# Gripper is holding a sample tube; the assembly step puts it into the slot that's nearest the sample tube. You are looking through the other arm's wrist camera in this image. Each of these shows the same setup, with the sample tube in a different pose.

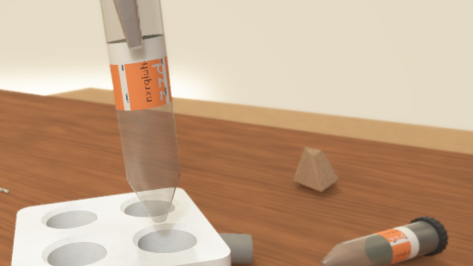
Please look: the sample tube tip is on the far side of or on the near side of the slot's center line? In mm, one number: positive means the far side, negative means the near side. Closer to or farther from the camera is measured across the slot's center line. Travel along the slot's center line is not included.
2
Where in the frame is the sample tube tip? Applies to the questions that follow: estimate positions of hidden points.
(159, 220)
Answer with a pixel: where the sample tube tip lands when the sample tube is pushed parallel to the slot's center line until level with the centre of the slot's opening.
(160, 235)
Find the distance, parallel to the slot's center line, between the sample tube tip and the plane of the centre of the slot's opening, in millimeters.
6 mm

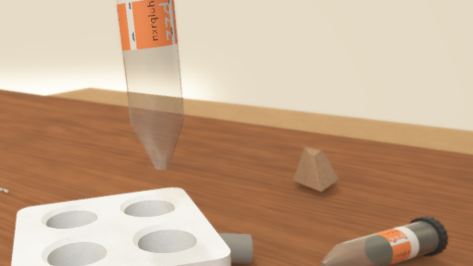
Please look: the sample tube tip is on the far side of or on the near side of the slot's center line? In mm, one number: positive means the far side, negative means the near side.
9
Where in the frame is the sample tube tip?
(162, 167)
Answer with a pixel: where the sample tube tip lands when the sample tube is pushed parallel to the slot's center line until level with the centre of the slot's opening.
(166, 227)
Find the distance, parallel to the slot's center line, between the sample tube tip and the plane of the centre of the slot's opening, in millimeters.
25 mm
